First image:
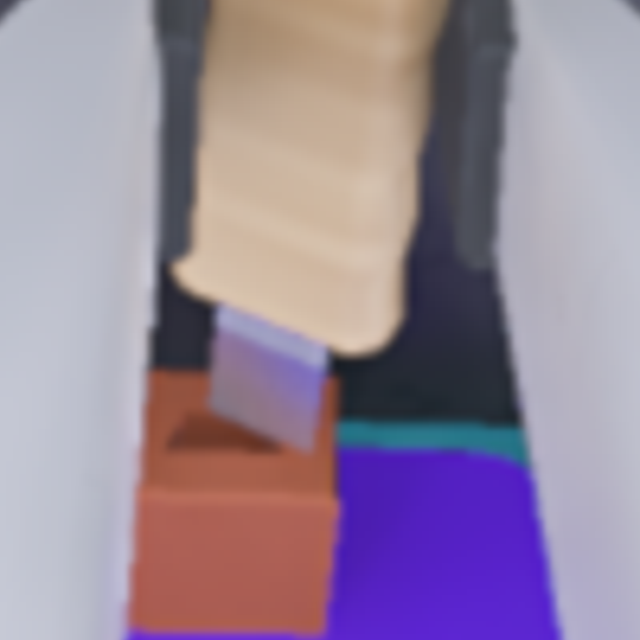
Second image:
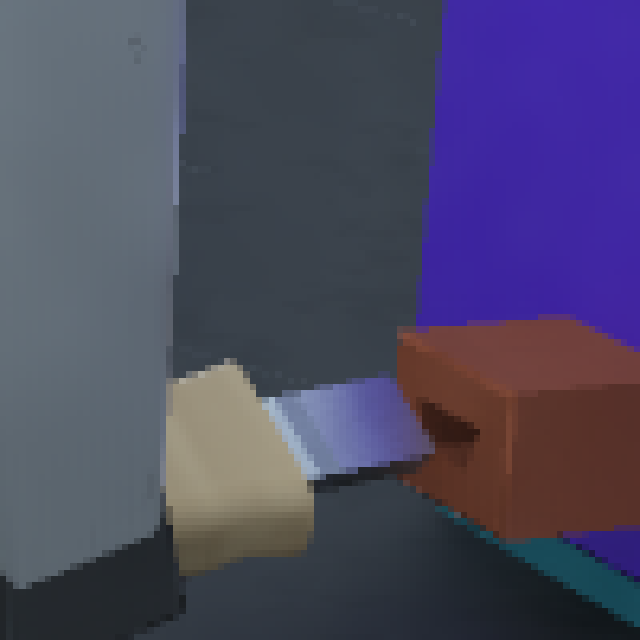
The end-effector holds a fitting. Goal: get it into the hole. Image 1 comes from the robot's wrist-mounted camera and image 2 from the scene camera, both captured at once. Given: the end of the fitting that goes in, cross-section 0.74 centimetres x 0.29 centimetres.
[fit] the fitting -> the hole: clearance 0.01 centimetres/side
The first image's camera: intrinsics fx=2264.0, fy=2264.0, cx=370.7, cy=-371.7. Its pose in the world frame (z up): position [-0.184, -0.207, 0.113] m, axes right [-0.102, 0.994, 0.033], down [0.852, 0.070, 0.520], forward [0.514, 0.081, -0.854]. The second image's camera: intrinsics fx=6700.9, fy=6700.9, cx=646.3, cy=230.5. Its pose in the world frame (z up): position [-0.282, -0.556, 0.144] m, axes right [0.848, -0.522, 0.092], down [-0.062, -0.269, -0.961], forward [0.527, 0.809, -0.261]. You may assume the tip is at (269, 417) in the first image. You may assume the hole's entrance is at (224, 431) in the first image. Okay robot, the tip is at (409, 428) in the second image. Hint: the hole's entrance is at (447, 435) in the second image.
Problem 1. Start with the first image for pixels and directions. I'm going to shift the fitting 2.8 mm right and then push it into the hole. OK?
Not yet. That move goes the wrong way. Tilt the fitting's tail end 6 degrees towards the camera, pivoting on its tip. Roll it 27 degrees counterclockwise, as seen from its tail end. Move the fitting 2.8 mm left. Then guide it straight in.
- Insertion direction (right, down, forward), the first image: [-0.08, 0.85, 0.52]
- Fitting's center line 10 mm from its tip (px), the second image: (273, 456)
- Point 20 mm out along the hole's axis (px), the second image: (177, 462)
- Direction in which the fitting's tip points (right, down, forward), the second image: [0.86, -0.16, 0.48]
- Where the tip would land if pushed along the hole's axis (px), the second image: (424, 427)
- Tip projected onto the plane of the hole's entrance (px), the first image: (268, 429)
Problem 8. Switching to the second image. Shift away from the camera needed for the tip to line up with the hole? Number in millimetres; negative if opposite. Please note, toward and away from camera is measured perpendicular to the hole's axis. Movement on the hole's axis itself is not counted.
-2.8
